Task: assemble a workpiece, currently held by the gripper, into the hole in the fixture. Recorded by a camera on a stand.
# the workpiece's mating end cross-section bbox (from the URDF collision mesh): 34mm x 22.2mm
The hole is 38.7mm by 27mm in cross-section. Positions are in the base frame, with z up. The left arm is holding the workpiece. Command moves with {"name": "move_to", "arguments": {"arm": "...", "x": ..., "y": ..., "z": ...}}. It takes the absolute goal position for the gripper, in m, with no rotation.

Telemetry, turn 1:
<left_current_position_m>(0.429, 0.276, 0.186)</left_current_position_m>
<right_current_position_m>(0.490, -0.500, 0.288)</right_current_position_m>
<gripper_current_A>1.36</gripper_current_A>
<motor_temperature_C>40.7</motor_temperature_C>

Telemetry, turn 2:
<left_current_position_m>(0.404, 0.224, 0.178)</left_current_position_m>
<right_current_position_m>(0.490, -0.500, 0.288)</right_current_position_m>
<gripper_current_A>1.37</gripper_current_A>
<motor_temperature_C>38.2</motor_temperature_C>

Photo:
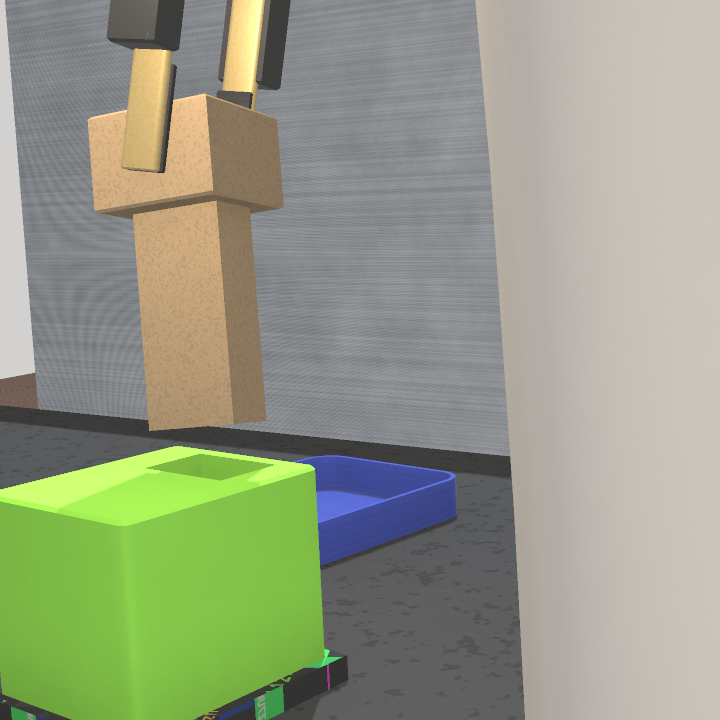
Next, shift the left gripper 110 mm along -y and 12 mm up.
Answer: {"name": "move_to", "arguments": {"arm": "left", "x": 0.404, "y": 0.114, "z": 0.190}}
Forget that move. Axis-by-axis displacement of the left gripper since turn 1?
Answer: (-0.025, -0.052, -0.008)
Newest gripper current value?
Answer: 1.37 A
